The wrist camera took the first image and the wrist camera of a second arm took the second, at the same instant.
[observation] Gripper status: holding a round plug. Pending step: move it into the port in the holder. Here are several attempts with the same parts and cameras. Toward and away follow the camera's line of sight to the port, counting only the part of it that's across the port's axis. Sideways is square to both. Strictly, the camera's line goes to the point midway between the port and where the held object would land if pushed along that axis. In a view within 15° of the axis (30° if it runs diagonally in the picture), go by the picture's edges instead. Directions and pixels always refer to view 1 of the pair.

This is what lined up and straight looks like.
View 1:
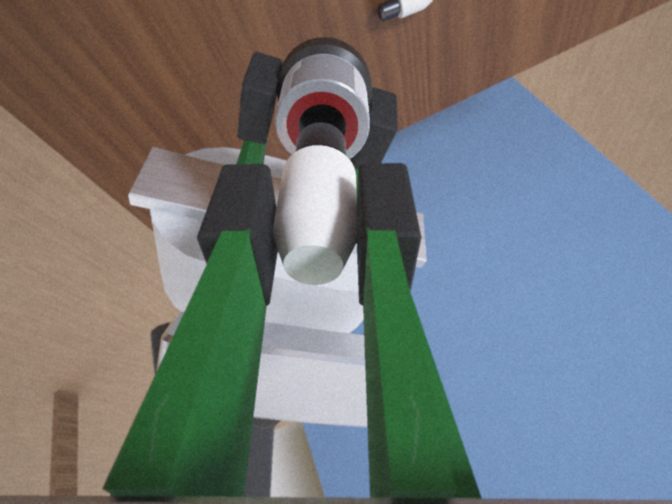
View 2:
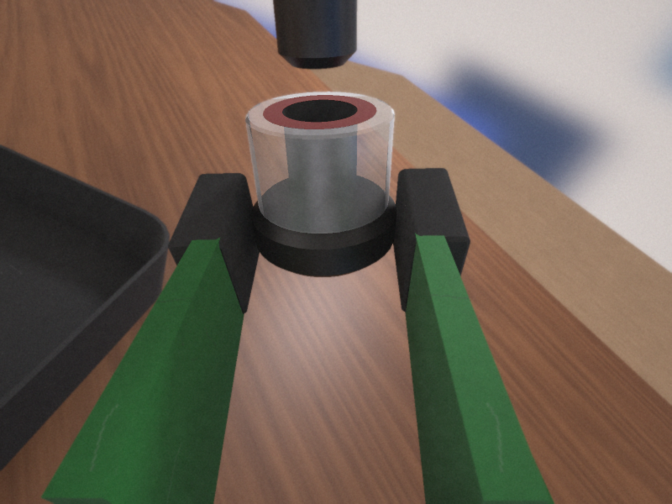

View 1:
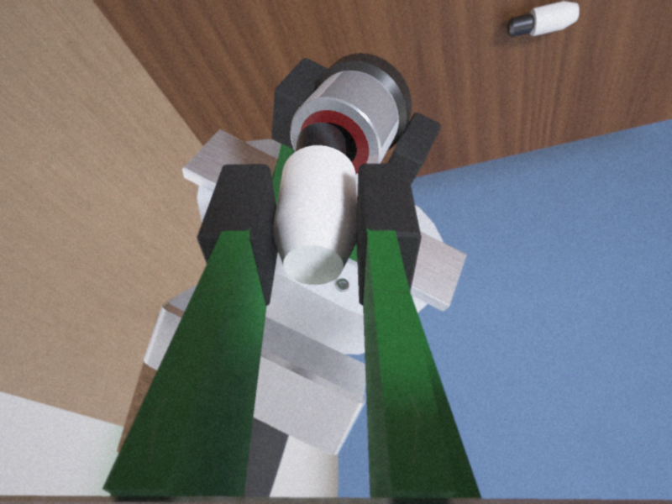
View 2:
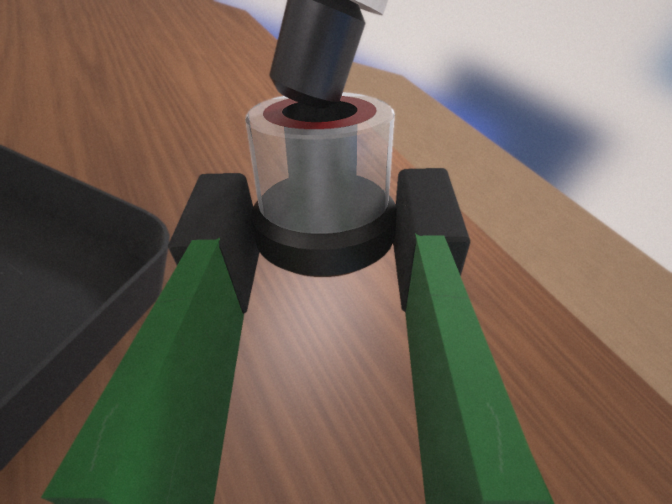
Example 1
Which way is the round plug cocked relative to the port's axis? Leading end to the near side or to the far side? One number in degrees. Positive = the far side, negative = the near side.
12
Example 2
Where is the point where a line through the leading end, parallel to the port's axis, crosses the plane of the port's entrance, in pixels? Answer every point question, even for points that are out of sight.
(324, 138)
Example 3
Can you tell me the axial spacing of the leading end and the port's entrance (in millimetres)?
1.5 mm

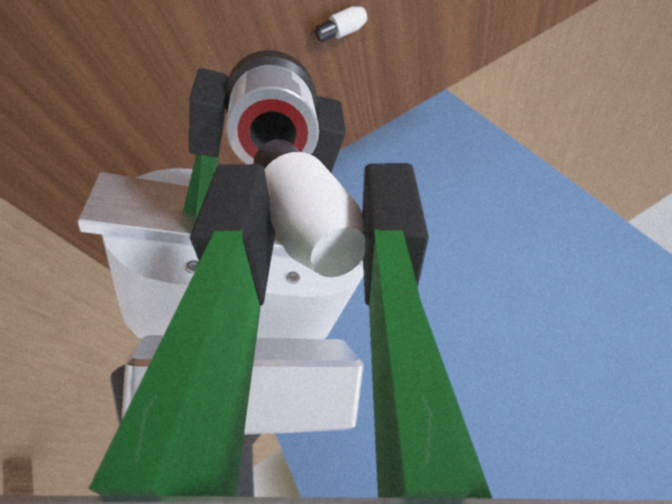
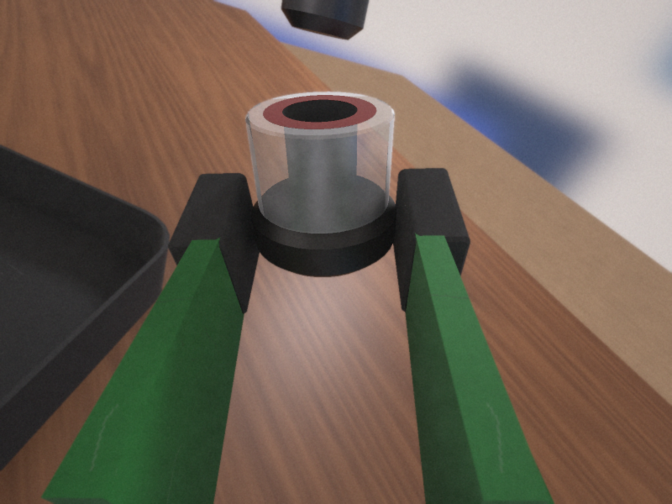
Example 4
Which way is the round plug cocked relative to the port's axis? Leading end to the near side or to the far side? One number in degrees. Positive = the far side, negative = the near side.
7
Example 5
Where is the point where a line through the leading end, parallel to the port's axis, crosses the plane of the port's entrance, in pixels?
(274, 139)
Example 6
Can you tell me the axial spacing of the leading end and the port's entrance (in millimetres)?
10.4 mm

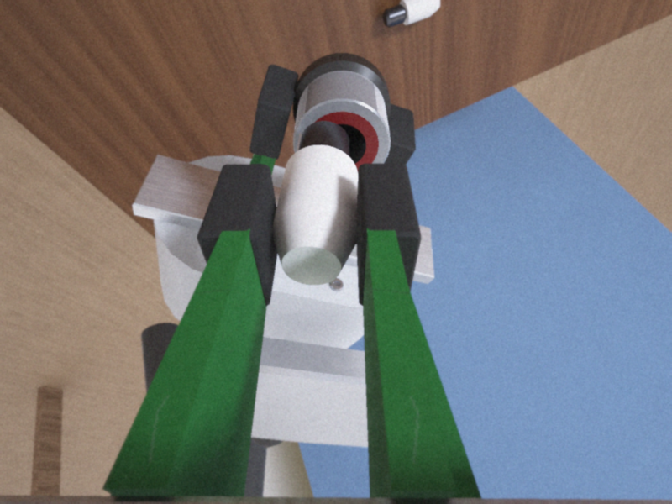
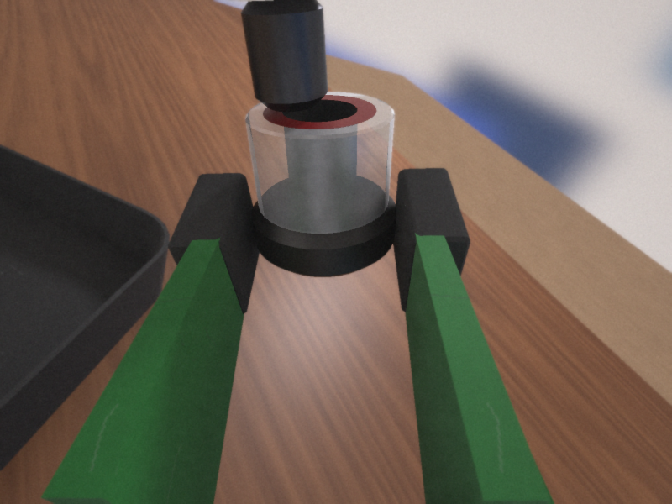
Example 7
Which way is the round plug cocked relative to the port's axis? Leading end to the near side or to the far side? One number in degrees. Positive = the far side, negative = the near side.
-1
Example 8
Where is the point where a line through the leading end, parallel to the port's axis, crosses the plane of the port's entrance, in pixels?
(325, 138)
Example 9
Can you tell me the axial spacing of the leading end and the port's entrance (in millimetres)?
0.8 mm

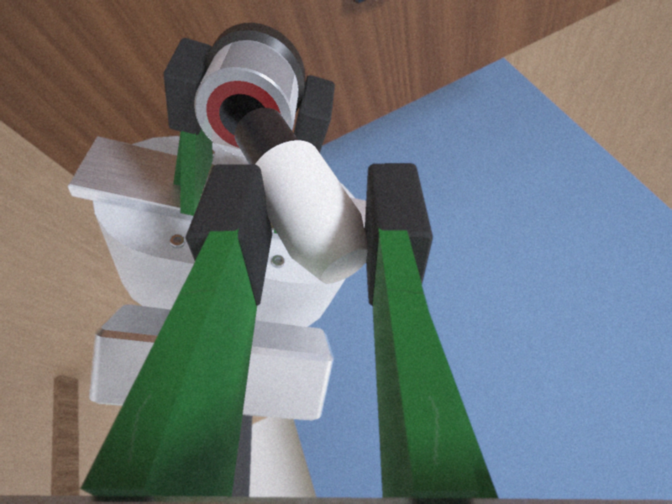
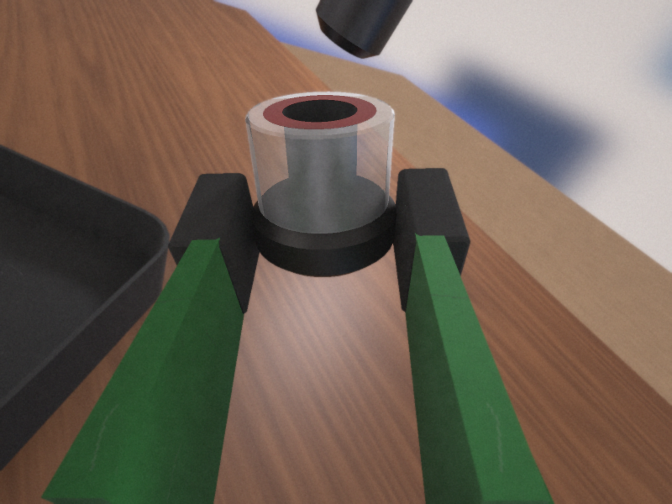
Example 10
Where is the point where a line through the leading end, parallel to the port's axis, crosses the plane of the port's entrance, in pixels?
(262, 105)
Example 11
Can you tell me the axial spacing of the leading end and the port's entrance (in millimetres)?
8.5 mm

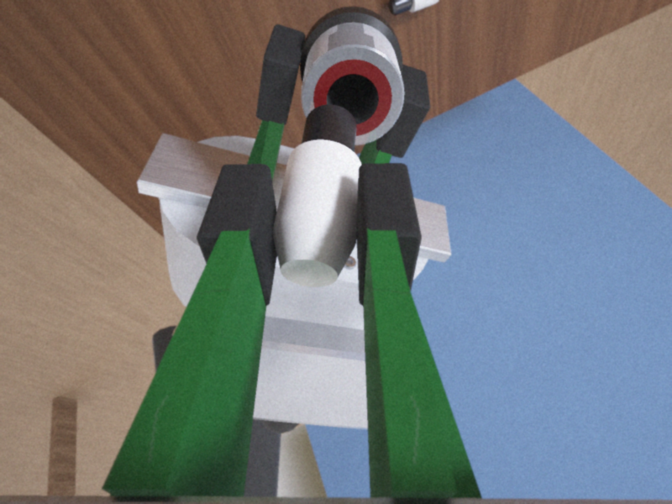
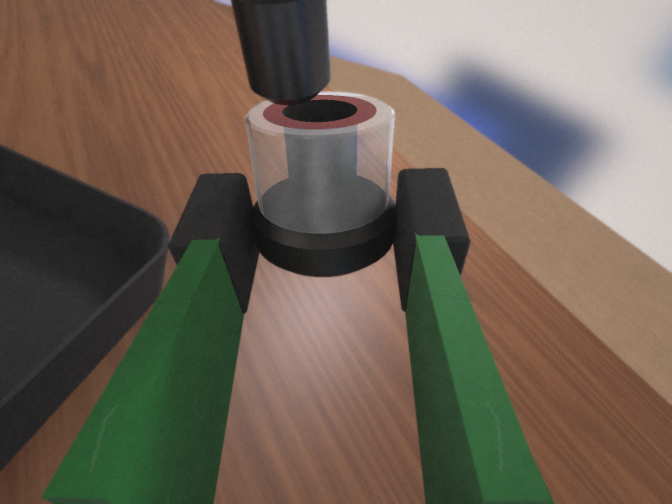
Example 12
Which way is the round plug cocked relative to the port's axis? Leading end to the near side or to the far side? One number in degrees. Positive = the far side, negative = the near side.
-13
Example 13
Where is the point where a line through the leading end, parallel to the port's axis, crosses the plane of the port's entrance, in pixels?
(332, 112)
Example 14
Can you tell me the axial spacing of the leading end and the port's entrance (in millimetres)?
3.9 mm
